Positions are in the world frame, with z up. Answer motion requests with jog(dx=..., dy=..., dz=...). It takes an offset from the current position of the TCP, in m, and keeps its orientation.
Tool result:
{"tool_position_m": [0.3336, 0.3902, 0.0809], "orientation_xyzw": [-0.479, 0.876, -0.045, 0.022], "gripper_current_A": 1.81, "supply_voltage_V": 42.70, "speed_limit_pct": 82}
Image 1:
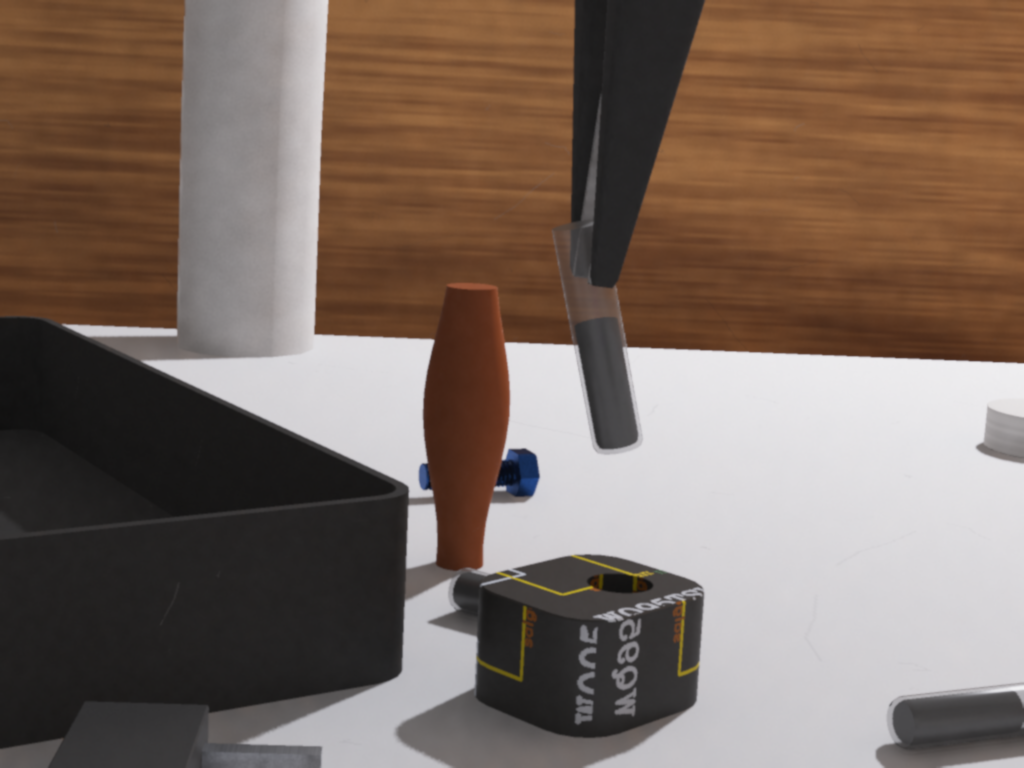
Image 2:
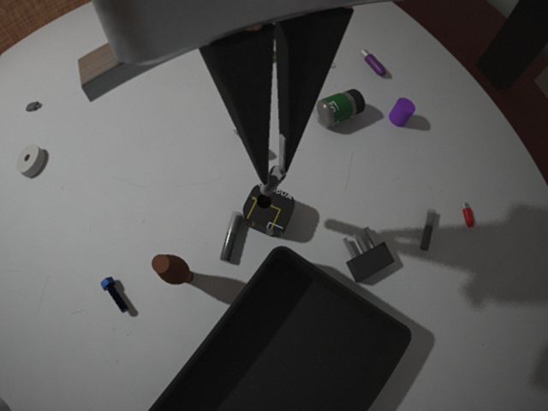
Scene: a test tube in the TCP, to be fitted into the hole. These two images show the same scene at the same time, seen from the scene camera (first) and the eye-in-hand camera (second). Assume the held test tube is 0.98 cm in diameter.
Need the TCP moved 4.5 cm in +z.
jog(dx=0.0000, dy=0.0000, dz=0.0450)
